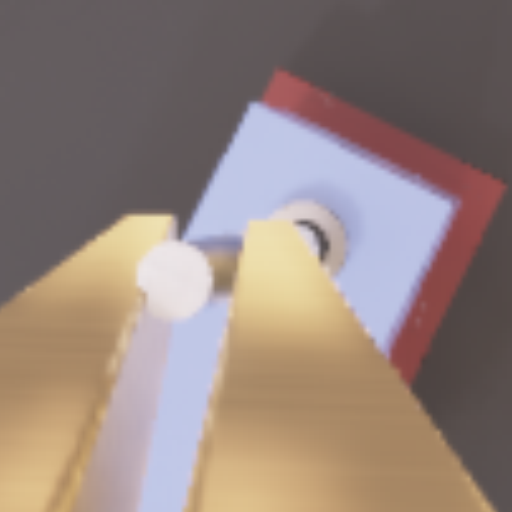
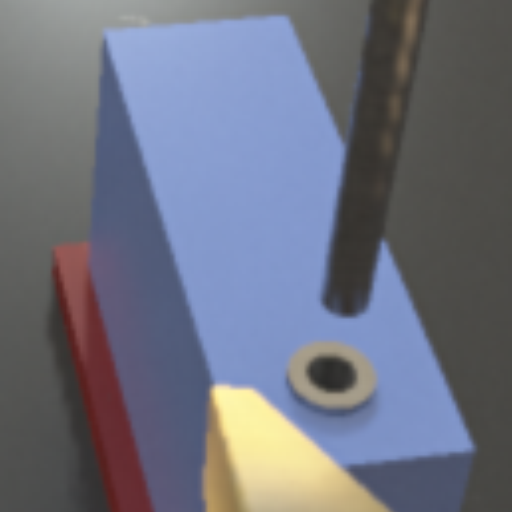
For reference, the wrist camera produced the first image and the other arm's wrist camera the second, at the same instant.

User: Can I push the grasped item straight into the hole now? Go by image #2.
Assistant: Yes. It's lined up and straight, so push it straight in.
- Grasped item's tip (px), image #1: [293, 249]
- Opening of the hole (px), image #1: [303, 245]
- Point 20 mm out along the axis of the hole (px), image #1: [279, 254]
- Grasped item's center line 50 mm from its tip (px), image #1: [211, 271]
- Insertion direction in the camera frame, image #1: [0.08, 0.15, 0.99]
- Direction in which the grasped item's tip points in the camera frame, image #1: [0.08, 0.16, 0.98]
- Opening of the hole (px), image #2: [331, 373]
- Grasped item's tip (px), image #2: [344, 298]
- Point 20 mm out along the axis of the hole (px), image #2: [361, 206]
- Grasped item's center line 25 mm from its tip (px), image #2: [386, 71]
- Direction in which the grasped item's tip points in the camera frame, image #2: [-0.04, 0.78, 0.62]
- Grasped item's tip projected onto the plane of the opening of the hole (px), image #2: [331, 373]
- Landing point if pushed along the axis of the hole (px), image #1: [304, 246]
